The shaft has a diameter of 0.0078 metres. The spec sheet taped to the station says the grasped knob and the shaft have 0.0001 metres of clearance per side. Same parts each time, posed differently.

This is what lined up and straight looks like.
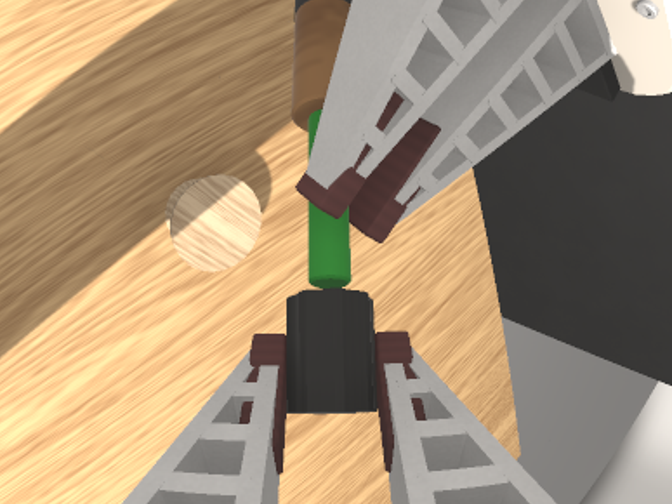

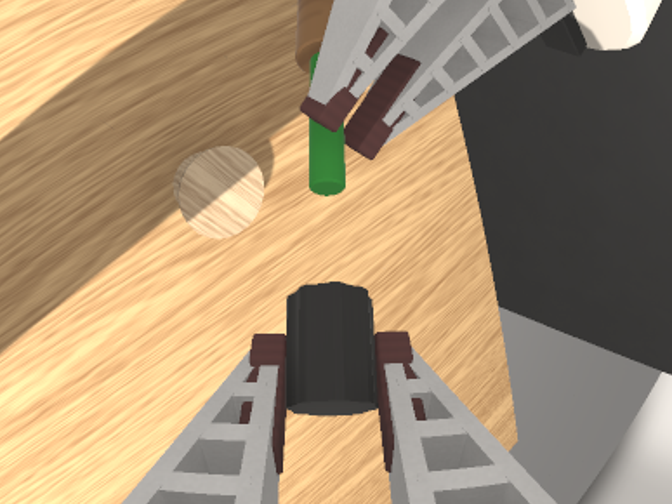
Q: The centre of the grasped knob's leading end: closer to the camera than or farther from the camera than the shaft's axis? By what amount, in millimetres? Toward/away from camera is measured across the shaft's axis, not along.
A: 6.6 mm closer

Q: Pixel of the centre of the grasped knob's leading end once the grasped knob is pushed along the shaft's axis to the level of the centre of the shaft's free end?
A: (327, 174)

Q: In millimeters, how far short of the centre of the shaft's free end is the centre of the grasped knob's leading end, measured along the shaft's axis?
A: 25.2 mm

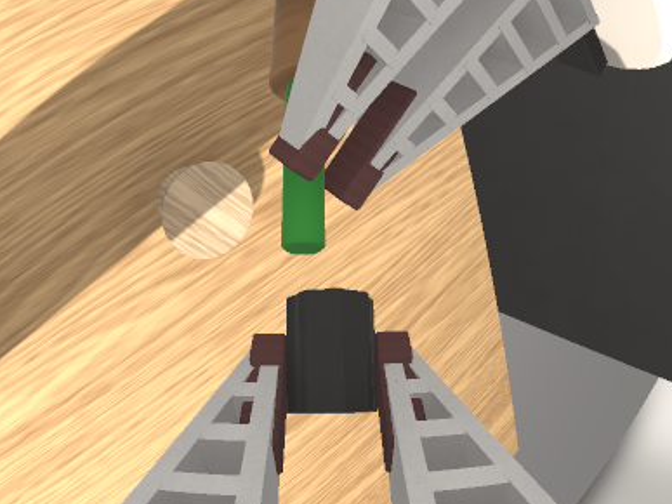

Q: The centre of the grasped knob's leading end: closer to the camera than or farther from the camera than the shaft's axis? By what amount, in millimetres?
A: 3.7 mm farther

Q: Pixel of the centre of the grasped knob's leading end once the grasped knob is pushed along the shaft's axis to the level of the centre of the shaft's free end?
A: (329, 255)

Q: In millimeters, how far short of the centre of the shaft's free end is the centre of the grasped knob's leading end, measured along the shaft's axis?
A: 8.1 mm
